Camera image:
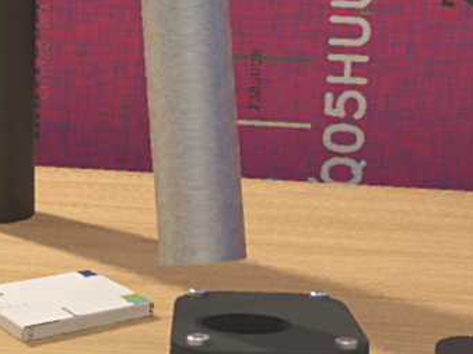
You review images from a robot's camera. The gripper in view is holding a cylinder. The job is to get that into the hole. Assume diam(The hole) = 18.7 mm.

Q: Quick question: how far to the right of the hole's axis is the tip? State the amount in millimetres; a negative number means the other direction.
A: -9.5
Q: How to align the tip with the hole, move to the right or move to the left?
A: right
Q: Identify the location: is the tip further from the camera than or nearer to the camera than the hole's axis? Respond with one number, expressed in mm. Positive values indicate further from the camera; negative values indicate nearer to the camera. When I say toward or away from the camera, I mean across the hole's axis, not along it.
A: 7.6
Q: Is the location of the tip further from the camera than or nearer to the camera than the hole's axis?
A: further
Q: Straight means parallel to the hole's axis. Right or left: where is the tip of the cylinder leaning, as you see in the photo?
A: right
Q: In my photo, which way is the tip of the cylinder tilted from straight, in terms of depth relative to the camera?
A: Toward the camera
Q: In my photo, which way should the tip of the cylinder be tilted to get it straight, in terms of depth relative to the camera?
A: Away from the camera
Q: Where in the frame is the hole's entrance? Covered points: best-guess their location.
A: [246, 323]
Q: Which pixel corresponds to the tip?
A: [203, 260]
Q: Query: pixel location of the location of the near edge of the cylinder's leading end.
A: [201, 264]
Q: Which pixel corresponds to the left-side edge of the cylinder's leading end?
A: [159, 264]
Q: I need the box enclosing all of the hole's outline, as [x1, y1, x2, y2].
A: [201, 313, 292, 334]
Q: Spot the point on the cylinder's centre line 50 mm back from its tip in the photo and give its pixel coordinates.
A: [186, 26]
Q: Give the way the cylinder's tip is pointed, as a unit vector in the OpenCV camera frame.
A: [0.07, 1.00, -0.03]
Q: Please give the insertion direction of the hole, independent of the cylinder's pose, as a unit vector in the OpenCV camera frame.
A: [-0.04, 1.00, 0.07]
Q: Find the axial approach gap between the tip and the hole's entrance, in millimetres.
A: 11.3 mm
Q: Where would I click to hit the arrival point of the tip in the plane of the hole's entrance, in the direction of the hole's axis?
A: [201, 313]
